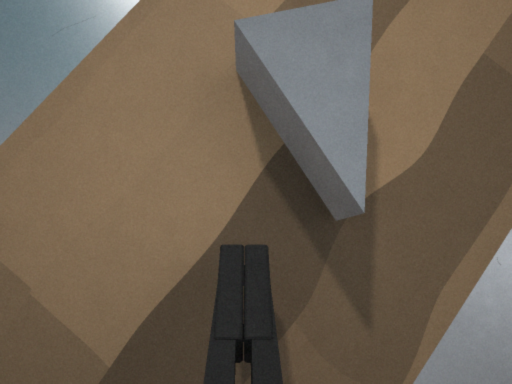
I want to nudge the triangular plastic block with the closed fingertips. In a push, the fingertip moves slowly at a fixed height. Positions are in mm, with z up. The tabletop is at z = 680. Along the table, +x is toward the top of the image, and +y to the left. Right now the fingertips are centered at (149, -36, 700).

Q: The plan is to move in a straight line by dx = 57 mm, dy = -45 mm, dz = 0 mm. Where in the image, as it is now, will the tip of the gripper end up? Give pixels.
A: (348, 124)

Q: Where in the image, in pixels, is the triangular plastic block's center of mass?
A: (313, 93)

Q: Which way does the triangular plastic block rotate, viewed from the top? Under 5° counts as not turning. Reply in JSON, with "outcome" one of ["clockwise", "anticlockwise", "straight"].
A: {"outcome": "anticlockwise"}

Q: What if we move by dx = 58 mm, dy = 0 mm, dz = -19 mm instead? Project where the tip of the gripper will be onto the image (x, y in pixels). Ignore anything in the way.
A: (244, 134)
